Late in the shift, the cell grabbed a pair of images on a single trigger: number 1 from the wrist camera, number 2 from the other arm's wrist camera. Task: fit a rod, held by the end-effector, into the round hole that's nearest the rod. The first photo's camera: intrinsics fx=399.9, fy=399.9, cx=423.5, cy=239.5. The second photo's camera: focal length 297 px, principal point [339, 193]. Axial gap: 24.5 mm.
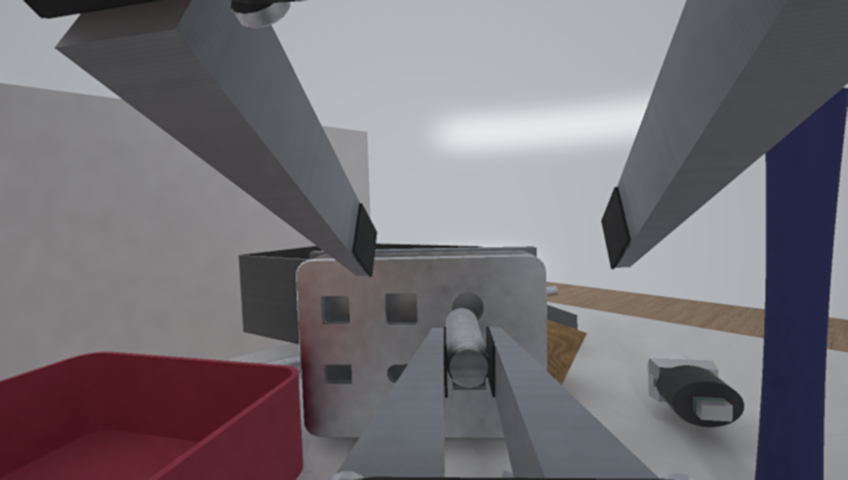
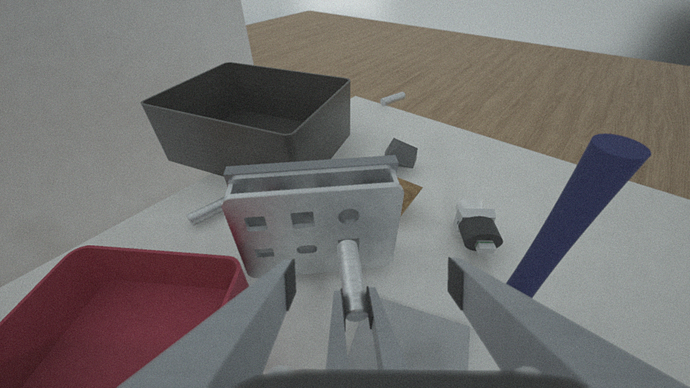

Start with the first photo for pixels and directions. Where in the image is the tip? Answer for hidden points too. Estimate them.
[461, 323]
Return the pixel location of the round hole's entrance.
[468, 308]
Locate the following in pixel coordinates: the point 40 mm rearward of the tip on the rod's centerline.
[467, 361]
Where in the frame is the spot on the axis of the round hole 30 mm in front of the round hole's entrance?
[472, 327]
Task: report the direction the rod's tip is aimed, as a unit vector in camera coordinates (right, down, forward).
[0.05, -0.08, 1.00]
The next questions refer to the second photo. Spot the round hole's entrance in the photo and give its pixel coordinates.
[348, 216]
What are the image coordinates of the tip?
[346, 245]
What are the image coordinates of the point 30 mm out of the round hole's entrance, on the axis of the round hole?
[354, 252]
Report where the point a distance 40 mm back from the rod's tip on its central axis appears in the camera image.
[355, 307]
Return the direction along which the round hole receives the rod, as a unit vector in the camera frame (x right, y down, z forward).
[-0.09, -0.65, 0.75]
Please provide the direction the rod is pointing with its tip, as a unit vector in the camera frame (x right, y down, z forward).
[-0.09, -0.66, 0.75]
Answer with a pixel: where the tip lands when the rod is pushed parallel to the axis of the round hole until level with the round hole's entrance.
[342, 216]
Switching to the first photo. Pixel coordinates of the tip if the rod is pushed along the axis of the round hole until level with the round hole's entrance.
[459, 307]
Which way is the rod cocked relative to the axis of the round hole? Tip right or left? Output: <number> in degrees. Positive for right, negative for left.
0
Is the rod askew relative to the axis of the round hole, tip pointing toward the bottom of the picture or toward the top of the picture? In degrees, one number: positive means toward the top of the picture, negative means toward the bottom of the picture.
0
